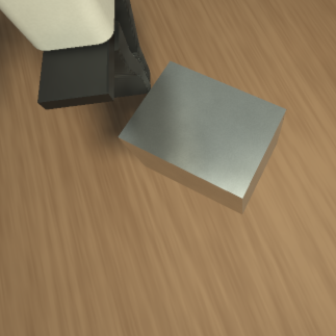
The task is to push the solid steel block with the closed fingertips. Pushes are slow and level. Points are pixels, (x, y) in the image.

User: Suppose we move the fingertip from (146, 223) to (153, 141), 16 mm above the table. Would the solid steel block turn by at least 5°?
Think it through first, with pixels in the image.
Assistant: In the image, it goes mostly up.
The center of mass is at (207, 140). Projected to the push's height, it's at (208, 145).
The push's line passes left of the center of mass.
Pushing up, left of the center of mass, turns it clockwise.
Answer: Yes.
